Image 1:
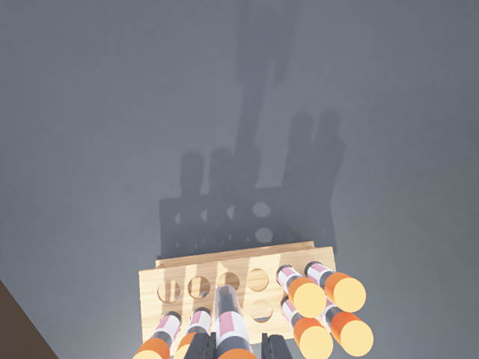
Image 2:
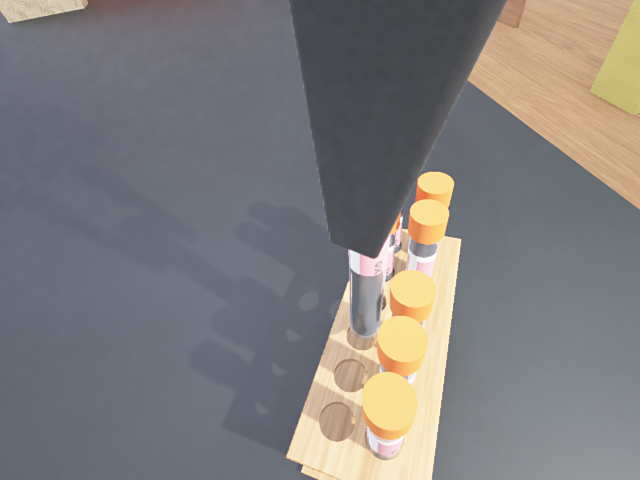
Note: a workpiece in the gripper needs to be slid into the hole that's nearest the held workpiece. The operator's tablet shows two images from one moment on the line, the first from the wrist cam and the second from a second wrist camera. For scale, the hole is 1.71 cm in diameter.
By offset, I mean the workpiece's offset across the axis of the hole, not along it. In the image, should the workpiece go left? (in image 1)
No
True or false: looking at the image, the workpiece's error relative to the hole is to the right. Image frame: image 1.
False
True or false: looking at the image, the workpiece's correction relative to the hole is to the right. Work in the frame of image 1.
True
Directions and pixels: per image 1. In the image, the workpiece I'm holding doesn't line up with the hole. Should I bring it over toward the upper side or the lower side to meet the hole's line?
upper
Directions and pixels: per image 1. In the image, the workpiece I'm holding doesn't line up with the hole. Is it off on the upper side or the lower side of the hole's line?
lower
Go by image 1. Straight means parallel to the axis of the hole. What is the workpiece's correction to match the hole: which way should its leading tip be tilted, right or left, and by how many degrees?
Right, 3 degrees
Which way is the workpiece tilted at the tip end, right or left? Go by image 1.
Left
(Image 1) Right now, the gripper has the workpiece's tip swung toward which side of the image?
Left
